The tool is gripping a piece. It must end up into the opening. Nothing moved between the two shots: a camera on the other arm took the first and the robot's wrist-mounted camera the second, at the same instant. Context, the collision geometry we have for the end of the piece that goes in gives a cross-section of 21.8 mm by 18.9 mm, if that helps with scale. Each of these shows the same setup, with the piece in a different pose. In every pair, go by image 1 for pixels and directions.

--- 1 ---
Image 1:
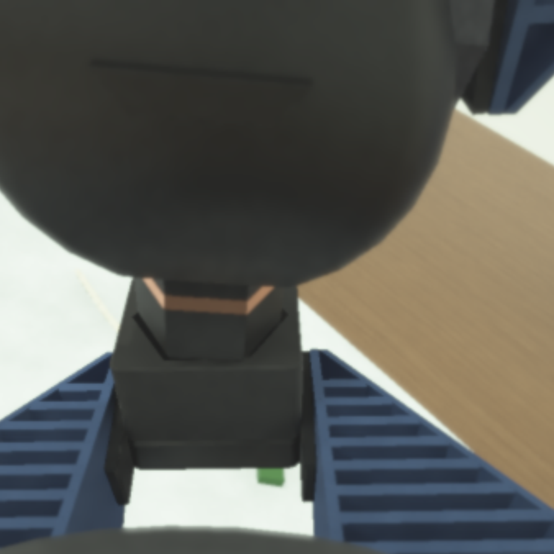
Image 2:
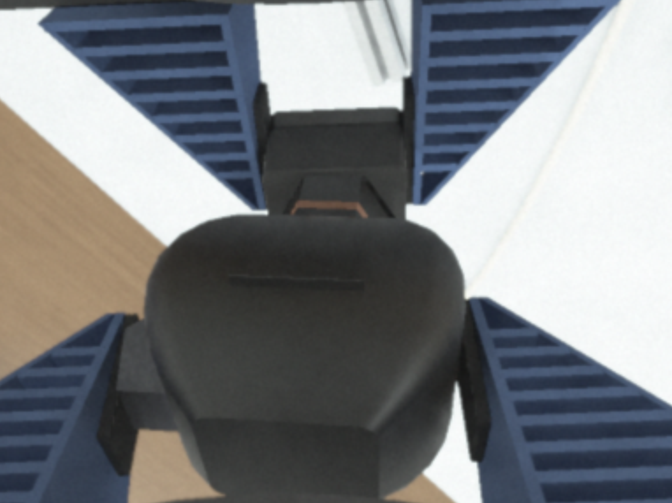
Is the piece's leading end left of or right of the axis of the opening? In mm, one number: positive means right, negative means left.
-0.2
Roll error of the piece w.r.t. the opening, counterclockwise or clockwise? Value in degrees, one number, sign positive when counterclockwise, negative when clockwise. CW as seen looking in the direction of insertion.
0
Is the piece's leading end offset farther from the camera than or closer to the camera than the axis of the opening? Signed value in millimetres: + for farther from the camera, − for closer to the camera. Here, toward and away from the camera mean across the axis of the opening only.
-2.6

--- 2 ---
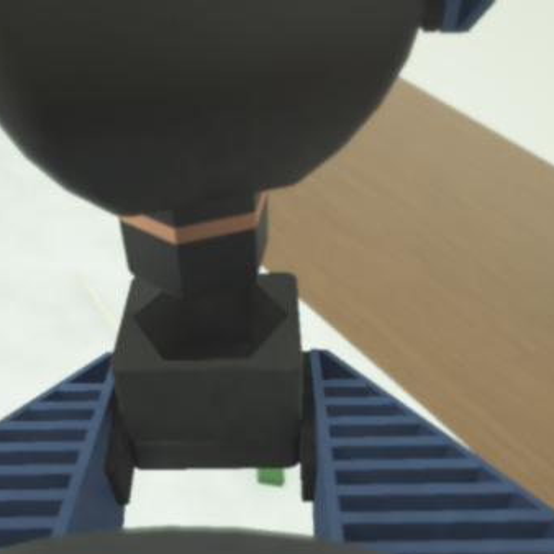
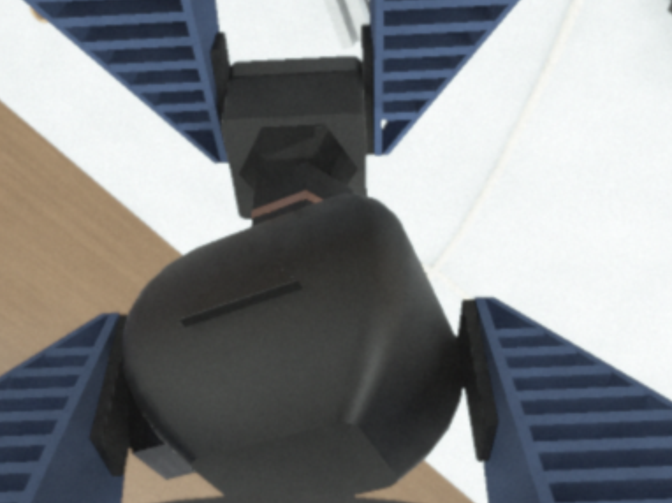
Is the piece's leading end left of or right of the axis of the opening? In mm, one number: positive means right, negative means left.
-0.7
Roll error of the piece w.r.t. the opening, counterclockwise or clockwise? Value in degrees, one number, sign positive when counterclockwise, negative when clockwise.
21
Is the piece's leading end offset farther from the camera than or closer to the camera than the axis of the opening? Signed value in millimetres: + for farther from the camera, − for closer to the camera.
1.8

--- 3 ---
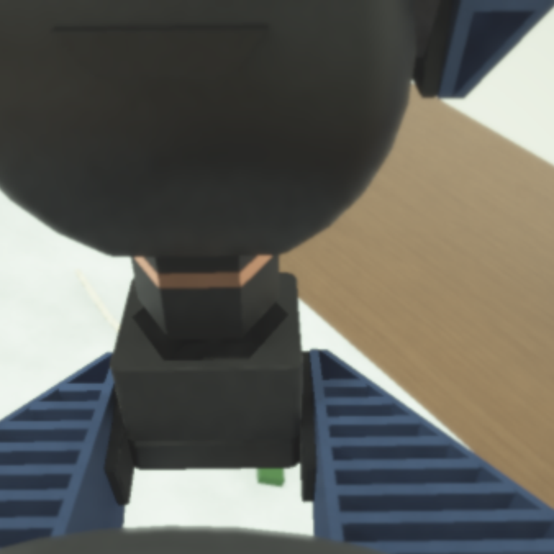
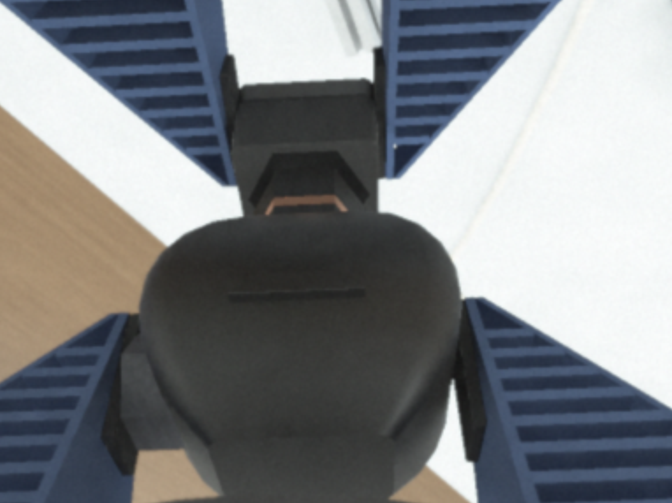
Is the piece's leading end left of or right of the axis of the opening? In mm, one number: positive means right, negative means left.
0.0
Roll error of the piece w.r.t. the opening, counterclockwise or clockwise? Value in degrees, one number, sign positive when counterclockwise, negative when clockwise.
0
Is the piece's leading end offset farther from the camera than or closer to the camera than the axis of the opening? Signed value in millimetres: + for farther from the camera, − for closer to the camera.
0.0

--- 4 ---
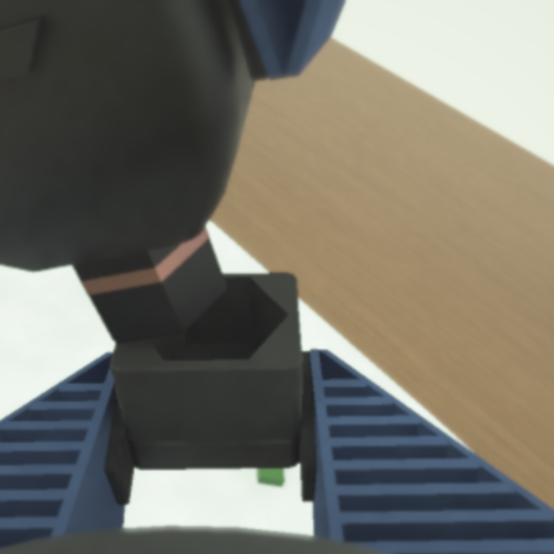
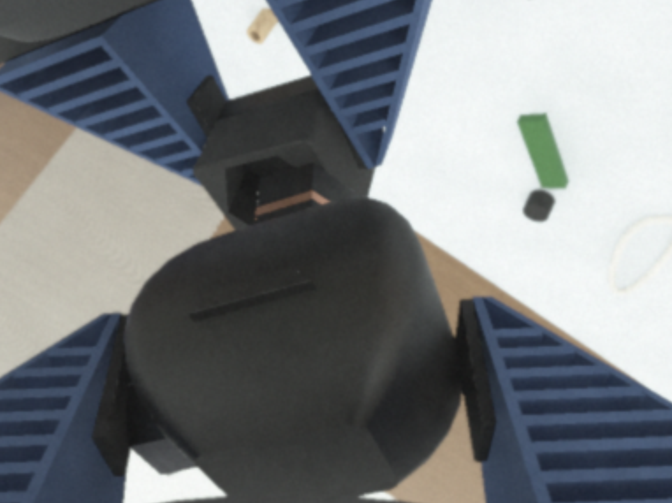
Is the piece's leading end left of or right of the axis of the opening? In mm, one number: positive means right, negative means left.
-7.2
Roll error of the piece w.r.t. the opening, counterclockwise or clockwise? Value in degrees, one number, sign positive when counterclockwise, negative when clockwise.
-5
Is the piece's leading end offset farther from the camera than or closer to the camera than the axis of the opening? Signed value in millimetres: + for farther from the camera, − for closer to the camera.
1.3

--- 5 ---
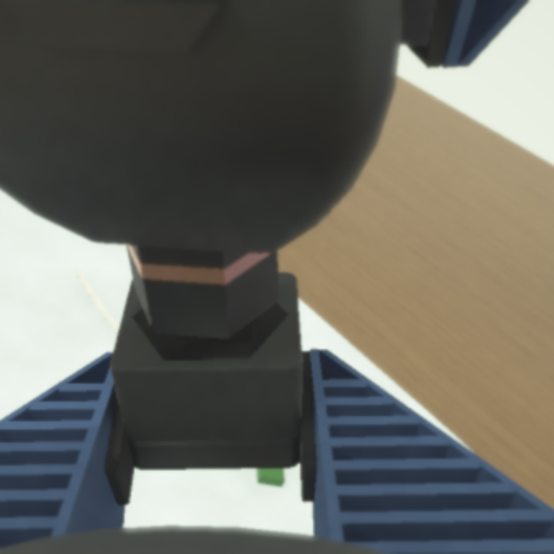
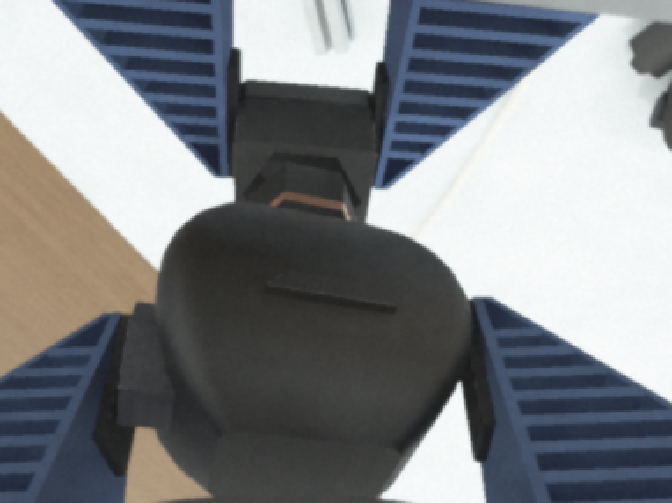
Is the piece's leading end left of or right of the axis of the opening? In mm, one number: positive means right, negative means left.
-0.4
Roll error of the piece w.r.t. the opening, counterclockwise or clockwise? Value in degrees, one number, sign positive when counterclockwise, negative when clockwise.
-9
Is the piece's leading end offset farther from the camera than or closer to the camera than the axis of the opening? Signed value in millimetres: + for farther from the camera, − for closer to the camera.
-2.9

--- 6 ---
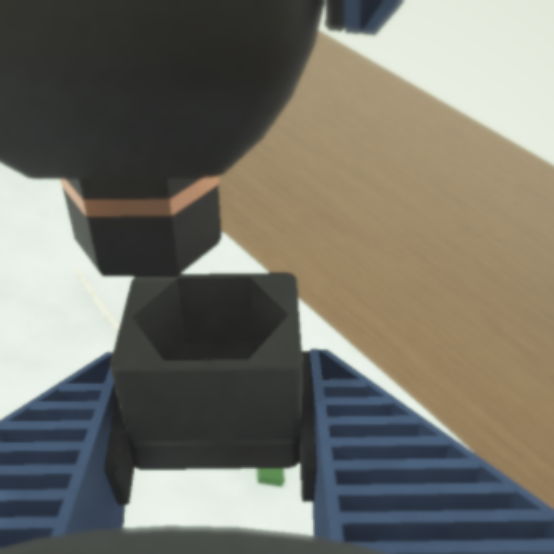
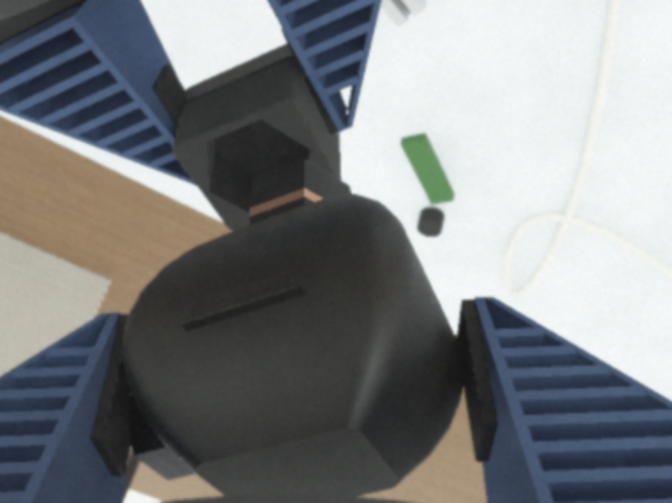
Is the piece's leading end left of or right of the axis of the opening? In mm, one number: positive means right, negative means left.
-7.9
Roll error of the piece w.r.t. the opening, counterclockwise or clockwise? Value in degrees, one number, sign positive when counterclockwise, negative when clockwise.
0
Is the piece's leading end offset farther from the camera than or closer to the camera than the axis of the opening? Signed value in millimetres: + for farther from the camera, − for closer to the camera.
3.9
